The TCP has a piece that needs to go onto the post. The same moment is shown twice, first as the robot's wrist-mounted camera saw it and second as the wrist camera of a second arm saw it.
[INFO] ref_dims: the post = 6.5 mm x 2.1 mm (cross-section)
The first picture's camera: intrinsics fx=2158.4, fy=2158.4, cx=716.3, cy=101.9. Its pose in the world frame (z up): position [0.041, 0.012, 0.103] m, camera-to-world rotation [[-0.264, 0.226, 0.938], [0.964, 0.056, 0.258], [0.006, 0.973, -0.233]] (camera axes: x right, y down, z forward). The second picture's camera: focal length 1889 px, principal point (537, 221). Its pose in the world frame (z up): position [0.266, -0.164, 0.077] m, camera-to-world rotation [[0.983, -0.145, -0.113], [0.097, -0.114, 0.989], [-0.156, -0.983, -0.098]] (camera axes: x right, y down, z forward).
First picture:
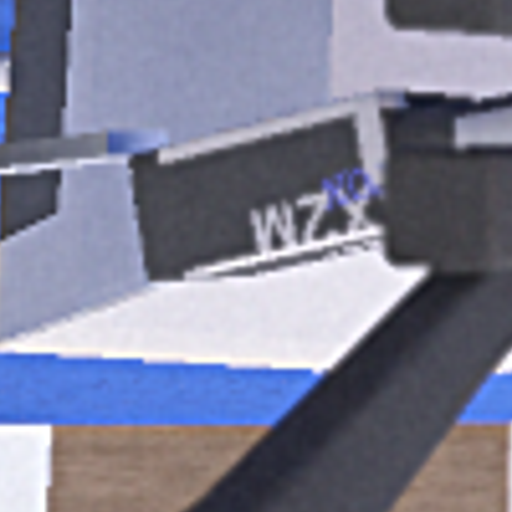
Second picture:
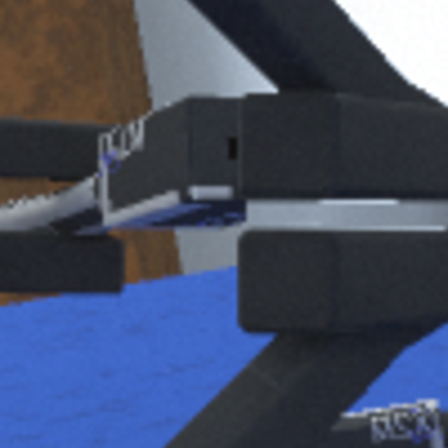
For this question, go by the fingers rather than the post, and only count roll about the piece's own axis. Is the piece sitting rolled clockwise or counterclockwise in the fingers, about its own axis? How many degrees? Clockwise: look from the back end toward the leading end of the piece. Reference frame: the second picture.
2 degrees clockwise

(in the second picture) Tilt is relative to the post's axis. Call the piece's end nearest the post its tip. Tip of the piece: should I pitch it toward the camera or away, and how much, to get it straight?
Away, 8°

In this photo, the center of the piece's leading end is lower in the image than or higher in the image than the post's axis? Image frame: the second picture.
higher

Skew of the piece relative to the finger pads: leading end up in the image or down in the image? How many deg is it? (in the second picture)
13 degrees up

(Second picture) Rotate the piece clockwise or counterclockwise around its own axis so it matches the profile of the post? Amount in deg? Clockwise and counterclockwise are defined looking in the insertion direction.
0 degrees

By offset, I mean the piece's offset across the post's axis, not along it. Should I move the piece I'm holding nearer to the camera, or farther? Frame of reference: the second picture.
I should move it nearer.

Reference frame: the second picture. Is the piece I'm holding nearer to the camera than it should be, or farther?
It's farther than it should be.
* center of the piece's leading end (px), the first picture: (193, 217)
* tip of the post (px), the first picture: (138, 143)
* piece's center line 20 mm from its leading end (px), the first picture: (398, 166)
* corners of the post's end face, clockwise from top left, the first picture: (107, 130), (167, 130), (168, 155), (108, 156)
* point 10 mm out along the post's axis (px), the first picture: (226, 133)
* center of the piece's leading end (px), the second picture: (259, 148)
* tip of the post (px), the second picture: (274, 213)
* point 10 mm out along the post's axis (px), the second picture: (218, 213)
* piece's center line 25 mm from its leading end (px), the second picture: (160, 183)
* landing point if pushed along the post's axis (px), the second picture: (285, 147)
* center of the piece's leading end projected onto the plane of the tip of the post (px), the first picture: (153, 221)
